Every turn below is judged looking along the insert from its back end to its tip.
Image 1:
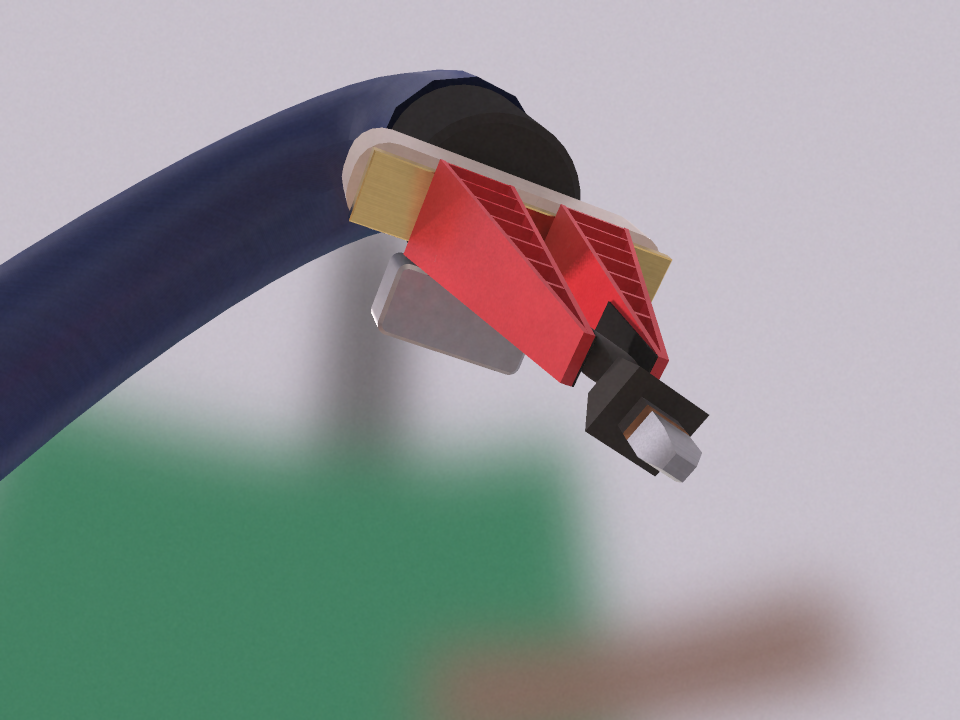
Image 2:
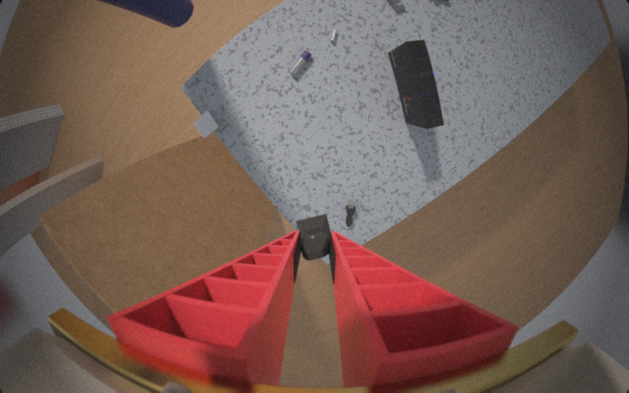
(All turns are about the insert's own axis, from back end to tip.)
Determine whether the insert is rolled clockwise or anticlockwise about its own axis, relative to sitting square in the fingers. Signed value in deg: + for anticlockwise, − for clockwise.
15
